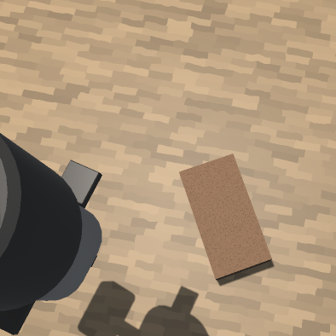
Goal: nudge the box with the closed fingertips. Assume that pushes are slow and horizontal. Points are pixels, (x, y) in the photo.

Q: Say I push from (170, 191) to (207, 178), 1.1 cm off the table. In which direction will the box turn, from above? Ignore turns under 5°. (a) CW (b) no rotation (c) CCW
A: a
